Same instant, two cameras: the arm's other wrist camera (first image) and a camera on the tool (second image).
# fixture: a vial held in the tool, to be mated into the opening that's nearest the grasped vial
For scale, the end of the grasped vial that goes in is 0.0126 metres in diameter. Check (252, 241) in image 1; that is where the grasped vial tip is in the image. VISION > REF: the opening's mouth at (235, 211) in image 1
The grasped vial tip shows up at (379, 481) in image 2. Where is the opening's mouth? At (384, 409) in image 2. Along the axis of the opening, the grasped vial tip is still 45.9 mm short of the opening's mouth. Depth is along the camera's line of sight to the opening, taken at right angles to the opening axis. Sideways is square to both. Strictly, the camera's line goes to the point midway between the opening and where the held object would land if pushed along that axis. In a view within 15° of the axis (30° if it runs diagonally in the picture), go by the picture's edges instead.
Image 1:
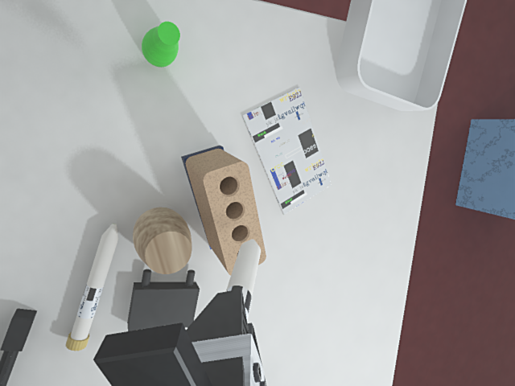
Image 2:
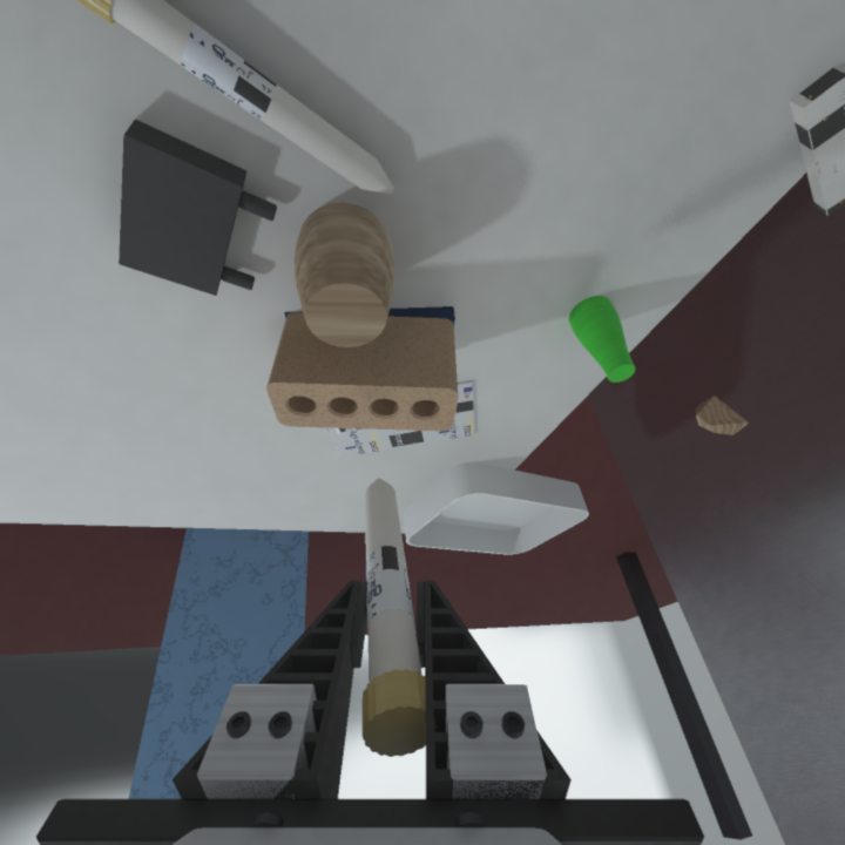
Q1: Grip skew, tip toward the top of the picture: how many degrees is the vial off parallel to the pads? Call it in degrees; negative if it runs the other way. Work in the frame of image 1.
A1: -8
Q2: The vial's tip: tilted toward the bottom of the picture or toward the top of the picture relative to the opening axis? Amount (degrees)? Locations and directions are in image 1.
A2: Up, 25 deg
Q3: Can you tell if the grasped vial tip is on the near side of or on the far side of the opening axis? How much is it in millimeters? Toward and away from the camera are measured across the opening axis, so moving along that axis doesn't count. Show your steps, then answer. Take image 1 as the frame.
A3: Image 1: tip at (252, 241), opening at (235, 211)
Image 2: tip at (379, 481), opening at (384, 409)
Let g be the gap along the axis, d the offset away from image 1's camera, and s the offset downward in image 1
s ≈ 6.3 mm
In image 1 it looks 21.2 mm out along the axis: 0.53 g + 0.85 d - 0.02 s = 21.2
In image 2 it looks 31.8 mm out along the axis: 0.79 g + 0.32 d - 0.53 s = 31.8
Solving: g = 45.9 mm, d = -3.5 mm
Answer: Near side, 3.5 mm
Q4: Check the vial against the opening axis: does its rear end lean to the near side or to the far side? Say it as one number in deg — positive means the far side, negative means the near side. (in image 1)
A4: -22
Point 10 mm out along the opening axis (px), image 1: (240, 215)
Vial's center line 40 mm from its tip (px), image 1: (242, 279)
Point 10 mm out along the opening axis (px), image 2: (383, 424)
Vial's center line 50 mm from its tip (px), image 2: (385, 555)
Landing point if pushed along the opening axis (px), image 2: (384, 400)
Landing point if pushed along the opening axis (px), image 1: (226, 214)
